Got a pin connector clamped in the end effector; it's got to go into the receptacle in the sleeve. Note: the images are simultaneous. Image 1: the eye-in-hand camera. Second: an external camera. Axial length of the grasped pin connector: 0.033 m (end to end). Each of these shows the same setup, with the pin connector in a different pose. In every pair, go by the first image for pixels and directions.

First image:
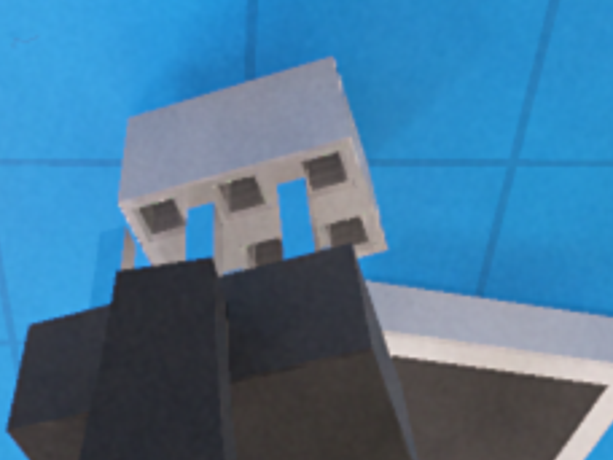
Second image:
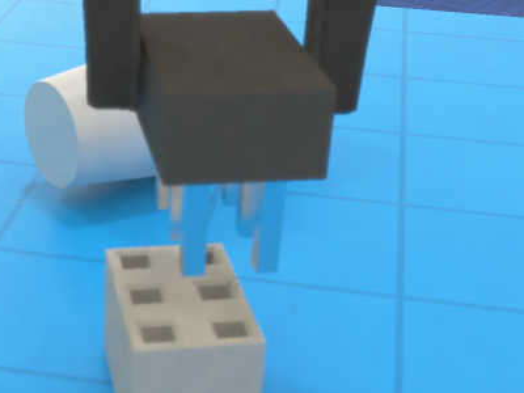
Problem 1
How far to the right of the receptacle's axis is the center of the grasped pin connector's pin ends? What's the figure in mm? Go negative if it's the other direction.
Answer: -5.0
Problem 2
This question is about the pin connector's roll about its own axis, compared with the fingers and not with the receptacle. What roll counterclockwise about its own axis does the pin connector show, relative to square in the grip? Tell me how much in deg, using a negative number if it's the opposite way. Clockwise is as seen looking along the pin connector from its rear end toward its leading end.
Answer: 8.1
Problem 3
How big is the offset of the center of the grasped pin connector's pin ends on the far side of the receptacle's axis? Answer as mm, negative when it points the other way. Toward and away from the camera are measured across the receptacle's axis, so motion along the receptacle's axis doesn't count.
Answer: -4.6

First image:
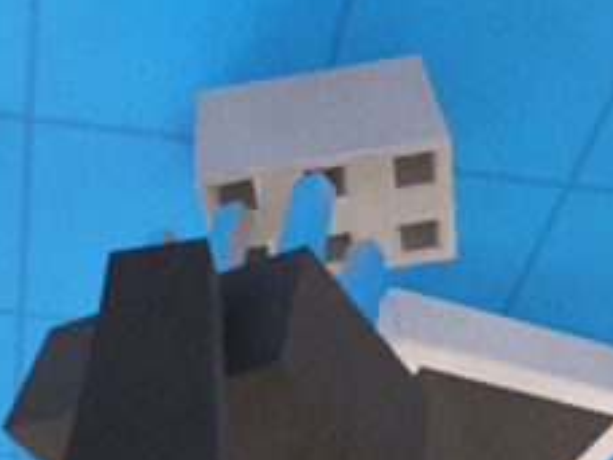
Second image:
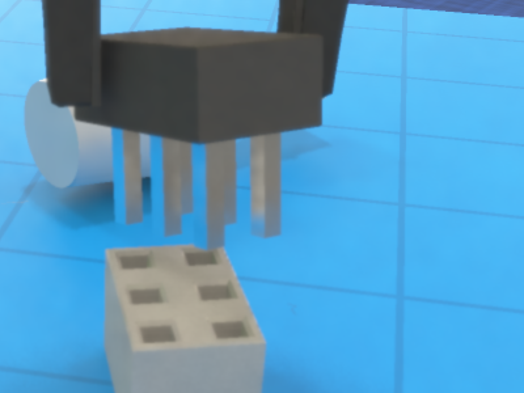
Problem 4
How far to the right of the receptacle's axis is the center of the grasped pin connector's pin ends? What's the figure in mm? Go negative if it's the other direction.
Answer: -9.3
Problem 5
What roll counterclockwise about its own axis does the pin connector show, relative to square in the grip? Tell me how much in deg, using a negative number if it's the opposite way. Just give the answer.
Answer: 25.0
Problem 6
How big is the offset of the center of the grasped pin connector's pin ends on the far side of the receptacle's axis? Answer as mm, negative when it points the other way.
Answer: -3.5

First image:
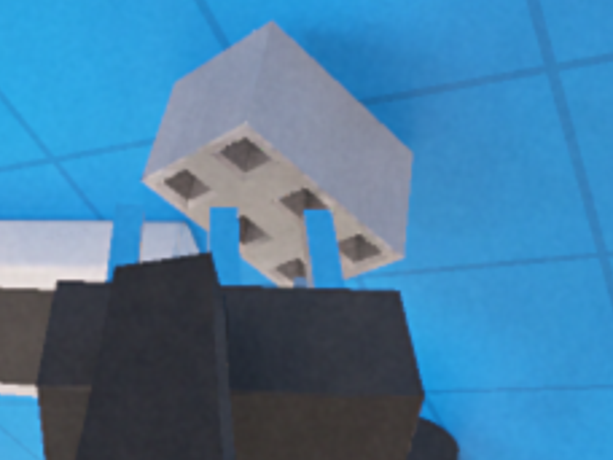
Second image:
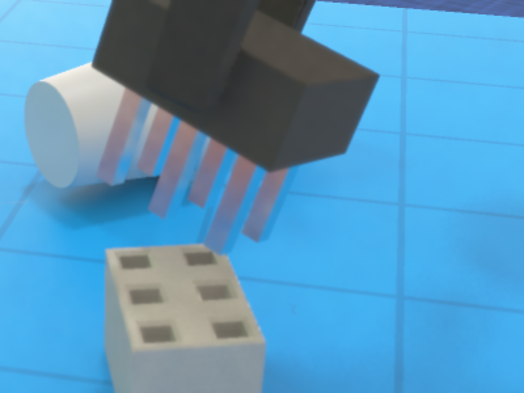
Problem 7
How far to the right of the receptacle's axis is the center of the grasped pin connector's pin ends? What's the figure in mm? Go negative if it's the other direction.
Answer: -6.0
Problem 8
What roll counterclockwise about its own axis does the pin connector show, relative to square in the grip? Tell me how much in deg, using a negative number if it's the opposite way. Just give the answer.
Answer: -13.7
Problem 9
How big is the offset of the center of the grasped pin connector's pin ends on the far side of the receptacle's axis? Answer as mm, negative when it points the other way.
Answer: -6.2
